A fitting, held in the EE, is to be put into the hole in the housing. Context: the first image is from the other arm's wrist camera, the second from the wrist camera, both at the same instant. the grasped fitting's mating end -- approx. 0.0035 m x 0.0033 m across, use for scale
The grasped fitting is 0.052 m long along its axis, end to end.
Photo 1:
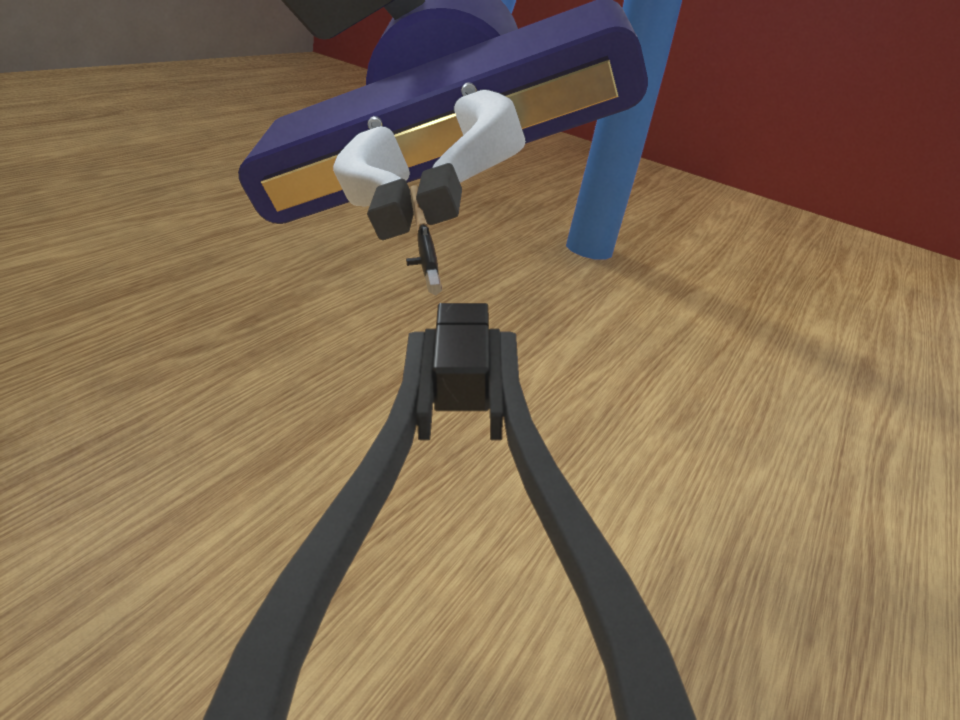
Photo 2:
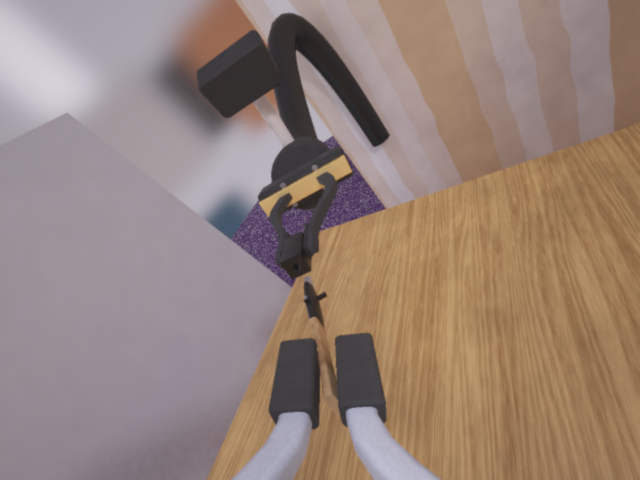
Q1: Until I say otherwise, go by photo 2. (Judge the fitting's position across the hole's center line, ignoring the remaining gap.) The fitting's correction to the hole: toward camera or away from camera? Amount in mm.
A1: Away from camera, 4.2 mm.
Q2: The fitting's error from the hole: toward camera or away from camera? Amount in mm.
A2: Toward camera, 4.2 mm.
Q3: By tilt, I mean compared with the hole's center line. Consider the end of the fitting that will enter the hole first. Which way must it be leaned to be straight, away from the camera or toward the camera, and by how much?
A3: Toward the camera, 5°
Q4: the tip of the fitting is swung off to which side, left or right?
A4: left
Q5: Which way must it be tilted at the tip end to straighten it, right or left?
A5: right
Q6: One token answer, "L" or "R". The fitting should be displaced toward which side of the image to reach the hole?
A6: L
